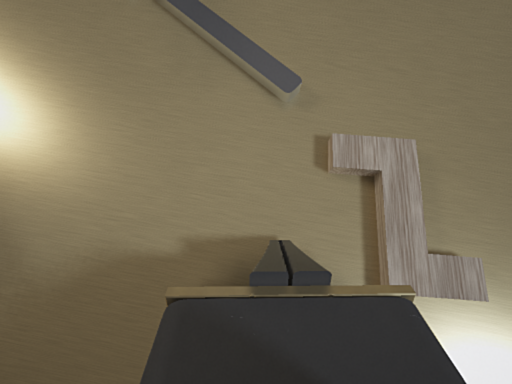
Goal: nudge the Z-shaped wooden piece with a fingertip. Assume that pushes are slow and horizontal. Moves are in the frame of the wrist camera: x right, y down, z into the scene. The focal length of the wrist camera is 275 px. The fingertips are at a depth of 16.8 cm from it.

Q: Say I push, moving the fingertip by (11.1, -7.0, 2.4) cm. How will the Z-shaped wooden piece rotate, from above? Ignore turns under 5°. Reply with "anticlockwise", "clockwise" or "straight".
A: clockwise
